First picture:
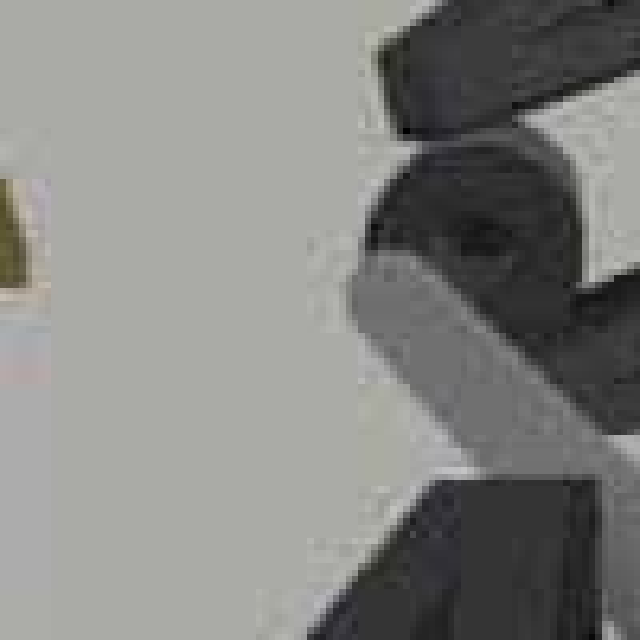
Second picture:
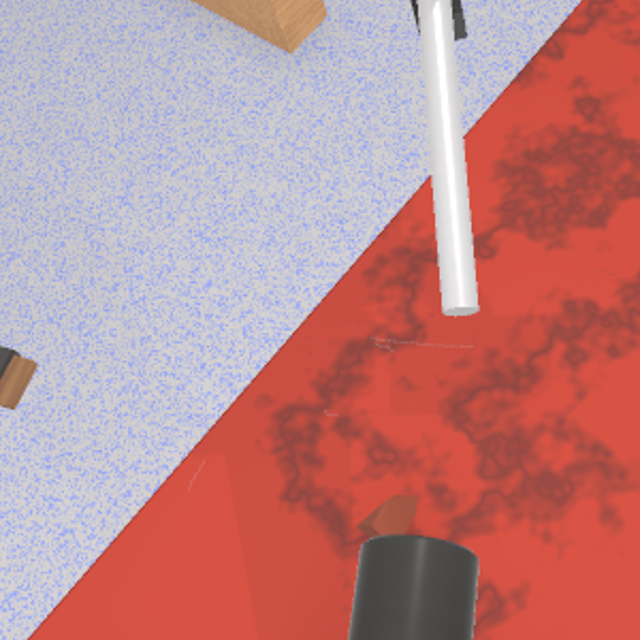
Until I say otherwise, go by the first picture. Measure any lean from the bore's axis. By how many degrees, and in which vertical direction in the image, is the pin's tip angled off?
7° up

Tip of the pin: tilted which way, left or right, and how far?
15° to the left

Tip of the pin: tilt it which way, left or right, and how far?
15° to the right

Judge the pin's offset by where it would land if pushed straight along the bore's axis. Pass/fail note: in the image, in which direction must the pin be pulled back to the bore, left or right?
Right

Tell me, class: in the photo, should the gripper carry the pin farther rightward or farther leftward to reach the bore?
It should carry it farther rightward.

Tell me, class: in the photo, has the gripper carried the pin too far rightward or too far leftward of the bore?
It has carried it too far leftward.

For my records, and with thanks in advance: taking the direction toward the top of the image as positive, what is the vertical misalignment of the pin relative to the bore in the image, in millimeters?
+1.0 mm
